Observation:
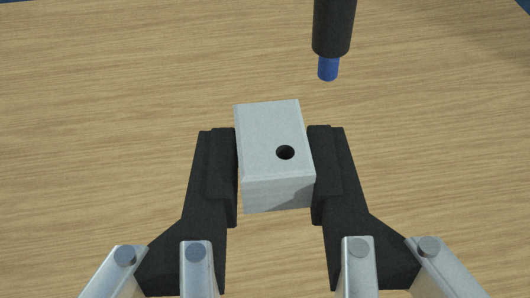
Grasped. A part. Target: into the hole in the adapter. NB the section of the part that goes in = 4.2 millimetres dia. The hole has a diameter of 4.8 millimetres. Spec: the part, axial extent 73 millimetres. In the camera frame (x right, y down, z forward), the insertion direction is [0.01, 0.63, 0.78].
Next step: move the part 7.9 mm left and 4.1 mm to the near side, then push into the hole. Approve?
Not yet. Swing the part's tail end 2° to the far side, pivoting on its leading end. Then make that move, and push it straight in.
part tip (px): (327, 74)
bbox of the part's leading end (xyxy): [317, 68, 337, 81]
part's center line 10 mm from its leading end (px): (331, 36)
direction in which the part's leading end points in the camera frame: [0.04, 0.60, 0.80]
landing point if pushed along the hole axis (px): (318, 142)
